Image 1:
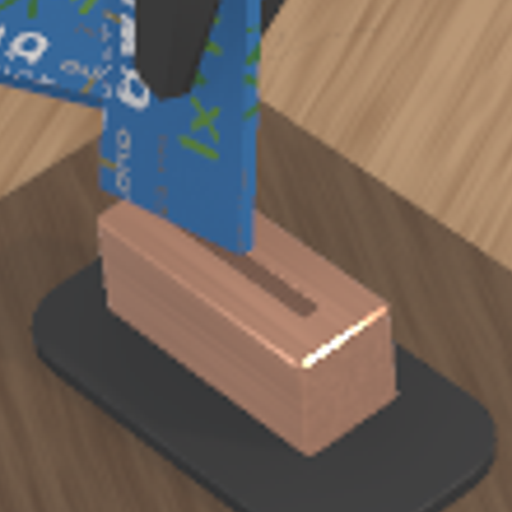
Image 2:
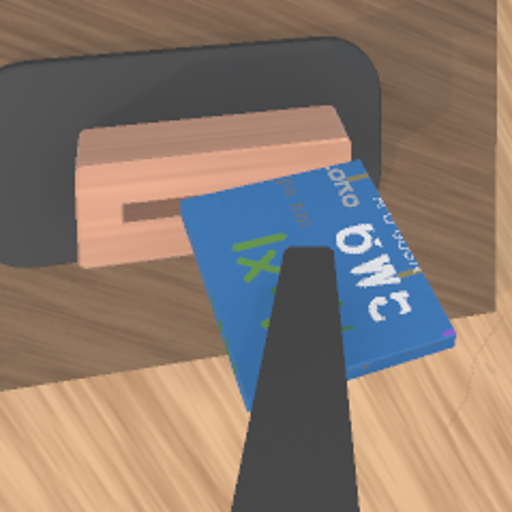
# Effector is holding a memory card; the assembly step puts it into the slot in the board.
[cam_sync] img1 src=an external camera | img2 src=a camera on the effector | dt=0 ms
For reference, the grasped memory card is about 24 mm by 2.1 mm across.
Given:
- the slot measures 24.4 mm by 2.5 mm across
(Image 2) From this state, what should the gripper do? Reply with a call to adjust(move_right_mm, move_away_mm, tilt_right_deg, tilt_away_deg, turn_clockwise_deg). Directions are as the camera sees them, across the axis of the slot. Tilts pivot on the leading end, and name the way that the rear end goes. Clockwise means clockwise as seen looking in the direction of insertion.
adjust(-7.1, 2.3, -6, -19, 1)

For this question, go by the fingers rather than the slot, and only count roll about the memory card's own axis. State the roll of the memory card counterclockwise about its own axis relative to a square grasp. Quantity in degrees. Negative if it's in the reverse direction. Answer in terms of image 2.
0
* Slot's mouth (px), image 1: [240, 259]
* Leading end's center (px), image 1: [175, 219]
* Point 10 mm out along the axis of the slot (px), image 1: [232, 193]
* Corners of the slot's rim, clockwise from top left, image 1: [162, 215], [178, 204], [320, 305], [303, 316]
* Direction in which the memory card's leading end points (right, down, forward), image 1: [-0.04, 0.97, 0.25]
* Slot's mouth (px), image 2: [219, 202]
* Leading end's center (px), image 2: [272, 184]
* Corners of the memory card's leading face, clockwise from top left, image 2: [179, 199], [359, 158], [358, 170], [179, 212]
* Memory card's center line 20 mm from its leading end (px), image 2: [321, 293]
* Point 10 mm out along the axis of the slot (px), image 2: [225, 236]
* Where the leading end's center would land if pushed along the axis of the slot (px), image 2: [268, 171]
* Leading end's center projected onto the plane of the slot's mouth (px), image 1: [178, 248]
